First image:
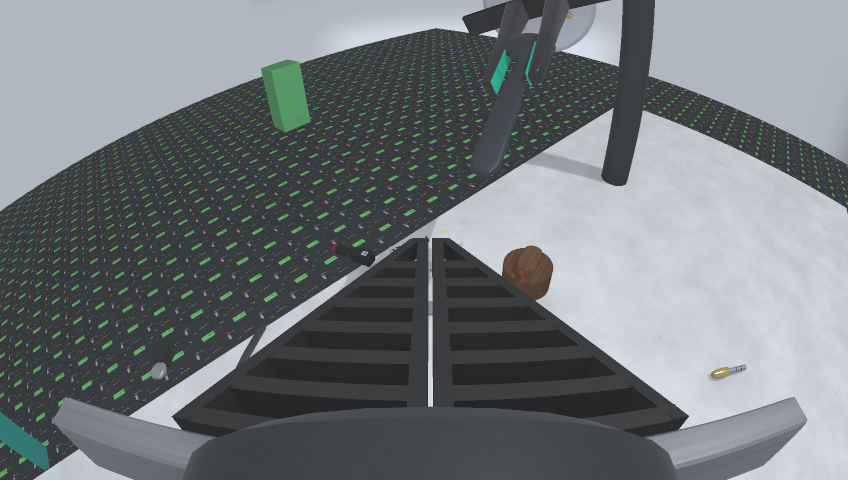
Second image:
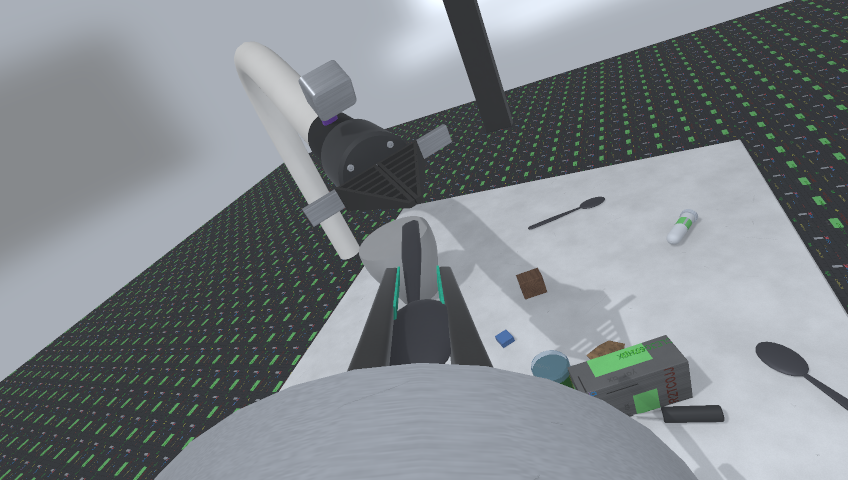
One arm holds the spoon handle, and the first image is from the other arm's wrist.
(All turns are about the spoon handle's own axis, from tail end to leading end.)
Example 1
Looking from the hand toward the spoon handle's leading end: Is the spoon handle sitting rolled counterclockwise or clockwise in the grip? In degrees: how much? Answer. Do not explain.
22 degrees counterclockwise
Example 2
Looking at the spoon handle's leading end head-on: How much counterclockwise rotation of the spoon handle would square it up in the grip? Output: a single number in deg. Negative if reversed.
22
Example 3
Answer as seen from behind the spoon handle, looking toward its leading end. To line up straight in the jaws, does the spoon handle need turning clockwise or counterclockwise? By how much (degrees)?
22 degrees clockwise
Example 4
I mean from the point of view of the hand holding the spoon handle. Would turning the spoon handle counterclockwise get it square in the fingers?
no
